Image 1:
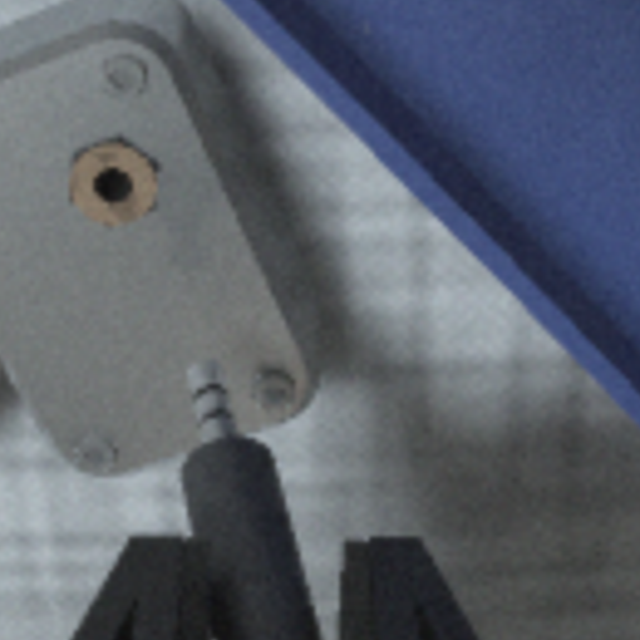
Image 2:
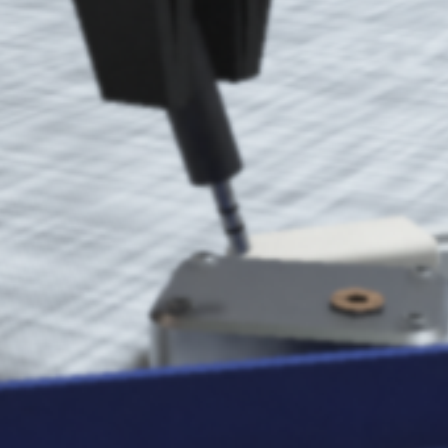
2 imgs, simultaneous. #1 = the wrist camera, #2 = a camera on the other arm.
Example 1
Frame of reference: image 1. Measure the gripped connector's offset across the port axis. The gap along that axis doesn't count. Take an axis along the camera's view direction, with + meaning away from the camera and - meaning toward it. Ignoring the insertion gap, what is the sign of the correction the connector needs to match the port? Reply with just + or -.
-
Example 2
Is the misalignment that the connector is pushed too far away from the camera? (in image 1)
Yes
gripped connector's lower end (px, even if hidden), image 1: [204, 367]
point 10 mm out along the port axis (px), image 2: [359, 241]
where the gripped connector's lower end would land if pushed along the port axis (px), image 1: [207, 331]
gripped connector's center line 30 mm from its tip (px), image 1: [259, 604]
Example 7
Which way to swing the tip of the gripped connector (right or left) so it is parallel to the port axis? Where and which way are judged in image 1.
right
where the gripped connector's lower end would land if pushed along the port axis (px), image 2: [242, 296]
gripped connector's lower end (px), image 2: [242, 253]
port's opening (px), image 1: [112, 185]
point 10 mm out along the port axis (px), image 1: [101, 228]
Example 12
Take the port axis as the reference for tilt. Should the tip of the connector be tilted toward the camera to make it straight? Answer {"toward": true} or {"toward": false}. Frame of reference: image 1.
{"toward": false}
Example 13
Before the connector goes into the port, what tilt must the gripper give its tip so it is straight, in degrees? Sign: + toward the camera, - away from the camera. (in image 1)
-11°
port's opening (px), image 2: [357, 299]
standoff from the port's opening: 7.5 mm
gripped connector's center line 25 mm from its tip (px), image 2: [195, 108]
